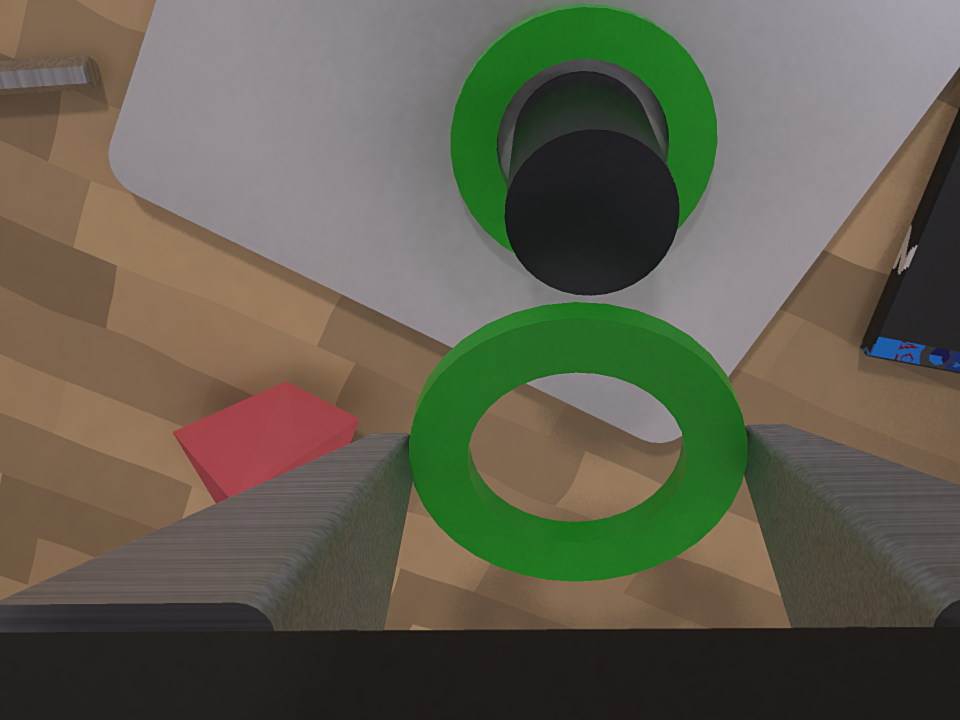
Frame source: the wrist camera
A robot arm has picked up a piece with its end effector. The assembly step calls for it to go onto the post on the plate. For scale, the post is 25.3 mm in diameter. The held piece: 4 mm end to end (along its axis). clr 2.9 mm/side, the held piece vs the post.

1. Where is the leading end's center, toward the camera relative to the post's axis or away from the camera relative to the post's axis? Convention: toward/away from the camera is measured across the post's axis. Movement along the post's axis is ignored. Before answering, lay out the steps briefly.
Leading end at [574, 443], post at [591, 216]
Gap along the axis ≈ 14.0 mm
Pushed straight on, it lands at [572, 395]
Its miss has a component of 176.6 px away from the camera
Scale that way ≈ 5.95 px/mm
Offset = 176.6 / 5.95 = 29.7 mm
So: away
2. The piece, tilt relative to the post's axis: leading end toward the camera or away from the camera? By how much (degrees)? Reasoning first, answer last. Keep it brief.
If it were straight, the piece would be seen about 33° from end-on
It's seen about 38° from end-on
Its back end leans 38 - 33 = 5° away from the camera, so its leading end points toward the camera
So: toward, 5°
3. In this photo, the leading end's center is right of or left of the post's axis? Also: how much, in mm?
left, 5.1 mm
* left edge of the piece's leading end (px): [414, 454]
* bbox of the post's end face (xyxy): [505, 129, 679, 295]
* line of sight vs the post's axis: 19°
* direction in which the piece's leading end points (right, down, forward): [0.05, -0.54, 0.84]
